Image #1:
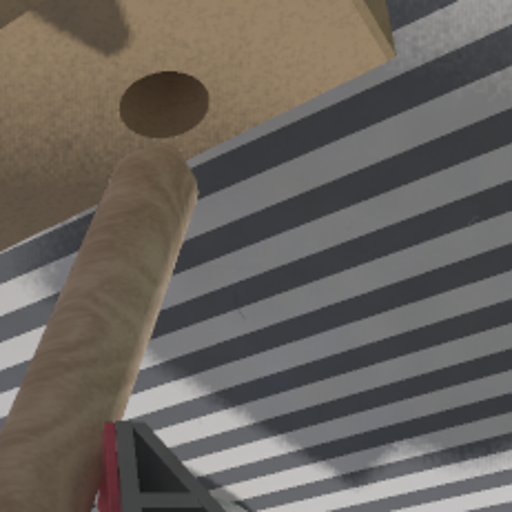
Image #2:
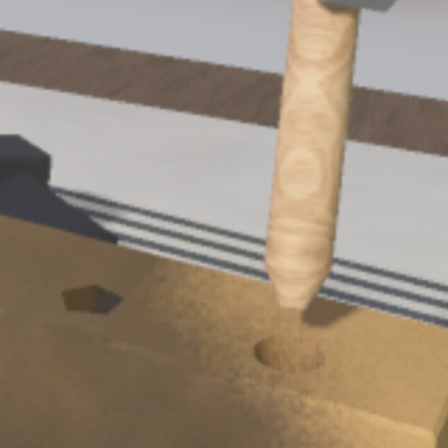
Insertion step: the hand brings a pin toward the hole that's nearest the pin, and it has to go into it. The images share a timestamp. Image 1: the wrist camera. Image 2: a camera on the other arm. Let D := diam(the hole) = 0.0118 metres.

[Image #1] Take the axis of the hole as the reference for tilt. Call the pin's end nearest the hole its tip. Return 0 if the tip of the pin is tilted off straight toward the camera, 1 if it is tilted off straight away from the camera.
1
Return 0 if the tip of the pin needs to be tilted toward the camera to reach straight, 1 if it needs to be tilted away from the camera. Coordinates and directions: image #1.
0
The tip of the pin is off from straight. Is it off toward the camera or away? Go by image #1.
away
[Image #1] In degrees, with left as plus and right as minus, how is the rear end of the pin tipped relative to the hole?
+15°
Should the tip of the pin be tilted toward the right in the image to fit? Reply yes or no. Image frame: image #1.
no
